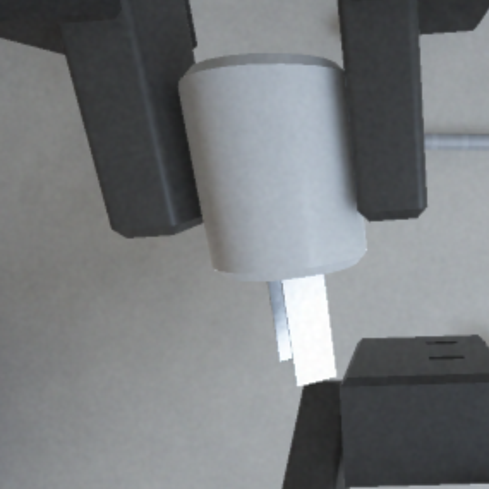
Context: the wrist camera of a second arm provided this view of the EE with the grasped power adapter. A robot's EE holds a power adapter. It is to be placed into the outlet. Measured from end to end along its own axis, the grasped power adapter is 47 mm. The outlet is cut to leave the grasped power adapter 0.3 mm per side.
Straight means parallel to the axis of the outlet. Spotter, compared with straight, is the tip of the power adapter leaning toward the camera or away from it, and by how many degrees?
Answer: Away from the camera, 7°

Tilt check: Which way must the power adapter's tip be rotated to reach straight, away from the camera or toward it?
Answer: The tip must be rotated 7° toward the camera.

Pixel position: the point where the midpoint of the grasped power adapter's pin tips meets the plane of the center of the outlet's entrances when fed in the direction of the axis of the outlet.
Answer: (306, 377)

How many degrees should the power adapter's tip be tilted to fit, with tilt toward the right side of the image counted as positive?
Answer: -3°

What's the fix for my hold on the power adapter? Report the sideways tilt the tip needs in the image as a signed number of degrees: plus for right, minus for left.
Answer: -3°

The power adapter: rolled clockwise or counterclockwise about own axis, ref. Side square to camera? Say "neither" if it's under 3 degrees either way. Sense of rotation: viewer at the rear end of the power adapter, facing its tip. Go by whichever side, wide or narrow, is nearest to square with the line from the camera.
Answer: Counterclockwise

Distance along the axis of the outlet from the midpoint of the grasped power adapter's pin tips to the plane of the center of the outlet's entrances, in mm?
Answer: 1.7 mm

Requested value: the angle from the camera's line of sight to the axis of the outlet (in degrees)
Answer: 76

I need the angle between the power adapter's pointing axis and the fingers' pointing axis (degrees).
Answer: 3

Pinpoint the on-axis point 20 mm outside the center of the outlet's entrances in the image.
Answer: (442, 253)

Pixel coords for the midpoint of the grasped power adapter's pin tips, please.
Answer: (305, 368)

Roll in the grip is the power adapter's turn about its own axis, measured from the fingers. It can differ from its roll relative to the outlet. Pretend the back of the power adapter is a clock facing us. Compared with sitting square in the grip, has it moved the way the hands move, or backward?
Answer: It has moved backward, 26°.

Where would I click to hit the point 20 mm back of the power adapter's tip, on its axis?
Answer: (289, 255)

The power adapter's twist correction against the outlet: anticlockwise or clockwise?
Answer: The twist correction is clockwise.

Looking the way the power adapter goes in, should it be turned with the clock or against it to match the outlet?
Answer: With it

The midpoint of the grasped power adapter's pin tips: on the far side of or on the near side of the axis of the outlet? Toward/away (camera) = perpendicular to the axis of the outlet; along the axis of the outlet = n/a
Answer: Near side

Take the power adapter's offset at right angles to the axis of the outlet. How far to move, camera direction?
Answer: 15.5 mm away from the camera.

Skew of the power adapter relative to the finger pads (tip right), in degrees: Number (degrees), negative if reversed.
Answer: 0

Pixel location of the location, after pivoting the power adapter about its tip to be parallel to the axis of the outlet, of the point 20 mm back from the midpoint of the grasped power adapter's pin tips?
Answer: (298, 253)

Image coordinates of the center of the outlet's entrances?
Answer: (443, 349)

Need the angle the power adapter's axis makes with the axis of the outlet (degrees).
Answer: 7
